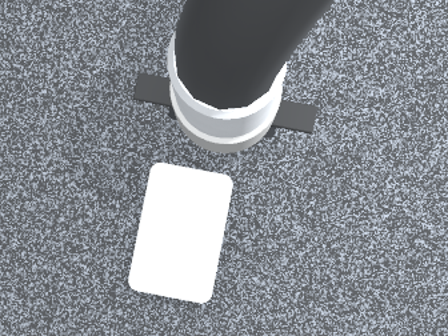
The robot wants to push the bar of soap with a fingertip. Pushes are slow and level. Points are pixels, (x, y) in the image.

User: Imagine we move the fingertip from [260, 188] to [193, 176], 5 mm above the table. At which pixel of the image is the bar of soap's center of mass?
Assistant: [181, 232]

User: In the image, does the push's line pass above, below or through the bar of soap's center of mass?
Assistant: Above it

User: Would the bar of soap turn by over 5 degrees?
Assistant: Yes.
